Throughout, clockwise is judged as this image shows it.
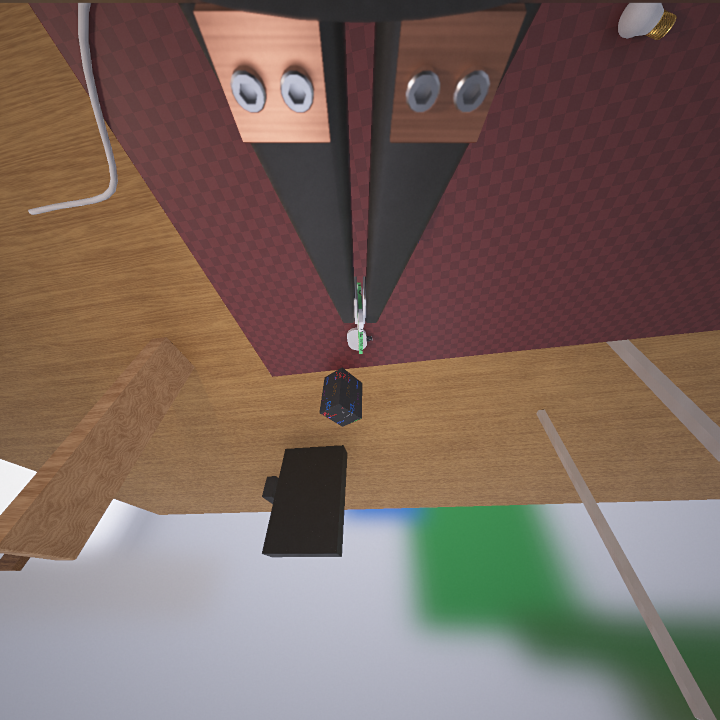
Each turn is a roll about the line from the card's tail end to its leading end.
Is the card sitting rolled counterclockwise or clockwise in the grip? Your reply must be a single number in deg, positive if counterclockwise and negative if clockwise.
3
